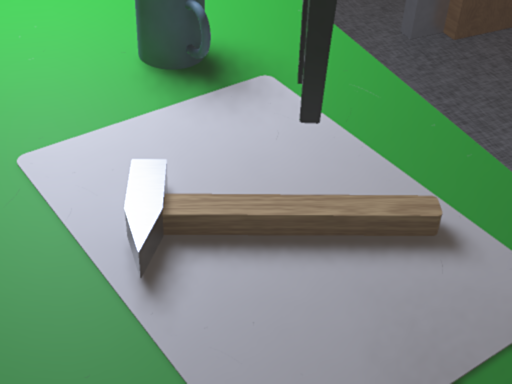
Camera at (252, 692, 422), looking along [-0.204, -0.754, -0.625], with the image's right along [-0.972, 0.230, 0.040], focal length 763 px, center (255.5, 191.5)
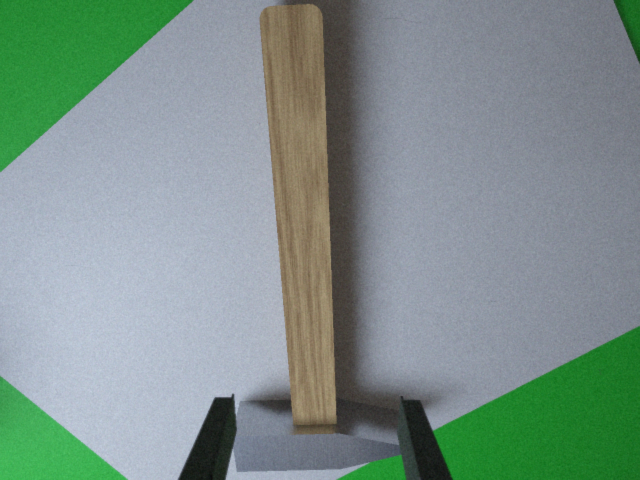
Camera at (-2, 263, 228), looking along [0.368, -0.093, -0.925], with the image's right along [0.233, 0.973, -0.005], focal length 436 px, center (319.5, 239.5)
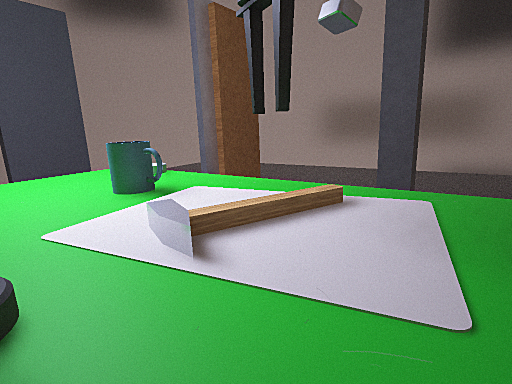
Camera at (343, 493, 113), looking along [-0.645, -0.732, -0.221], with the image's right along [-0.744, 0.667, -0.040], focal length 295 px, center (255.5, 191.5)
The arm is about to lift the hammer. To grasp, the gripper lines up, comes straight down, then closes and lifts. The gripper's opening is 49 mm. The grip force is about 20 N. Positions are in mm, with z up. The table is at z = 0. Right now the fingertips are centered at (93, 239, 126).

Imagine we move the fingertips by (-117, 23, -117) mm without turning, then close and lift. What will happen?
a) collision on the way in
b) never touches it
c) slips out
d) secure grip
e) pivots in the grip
e
